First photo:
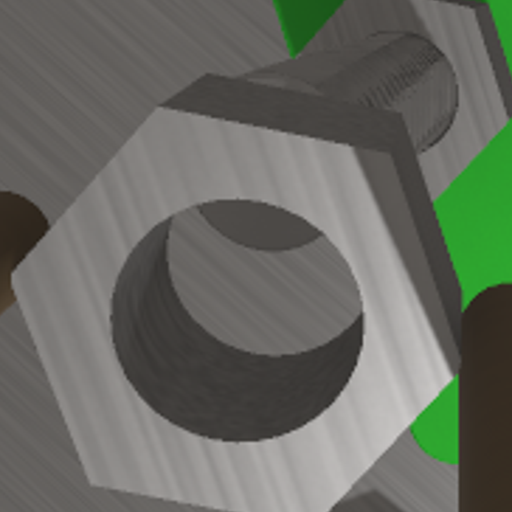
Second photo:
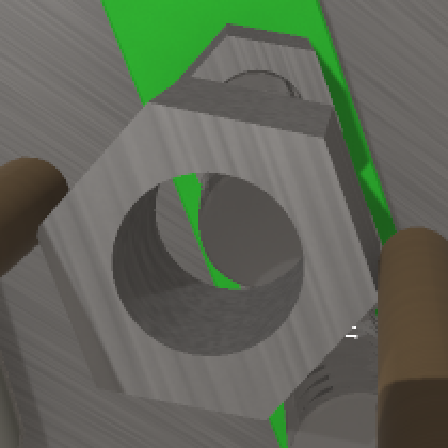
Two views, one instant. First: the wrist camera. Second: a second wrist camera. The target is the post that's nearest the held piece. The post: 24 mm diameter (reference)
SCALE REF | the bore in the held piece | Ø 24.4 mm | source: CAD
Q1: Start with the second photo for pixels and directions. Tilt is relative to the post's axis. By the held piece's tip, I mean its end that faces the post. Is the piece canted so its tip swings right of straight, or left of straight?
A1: Right
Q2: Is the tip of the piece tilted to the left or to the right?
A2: The tip is tilted to the right.
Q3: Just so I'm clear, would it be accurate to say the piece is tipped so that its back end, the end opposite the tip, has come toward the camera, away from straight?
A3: Yes
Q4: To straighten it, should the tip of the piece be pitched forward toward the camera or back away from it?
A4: The tip should be pitched forward toward the camera.
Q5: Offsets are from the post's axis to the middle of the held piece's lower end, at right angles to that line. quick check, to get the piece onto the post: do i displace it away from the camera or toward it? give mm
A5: away from the camera, 8.1 mm
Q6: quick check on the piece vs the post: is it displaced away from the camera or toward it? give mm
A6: toward the camera, 8.1 mm
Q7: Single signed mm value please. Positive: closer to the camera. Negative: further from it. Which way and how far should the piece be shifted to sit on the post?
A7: -8.1
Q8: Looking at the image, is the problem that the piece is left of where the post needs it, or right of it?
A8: It's left of it.
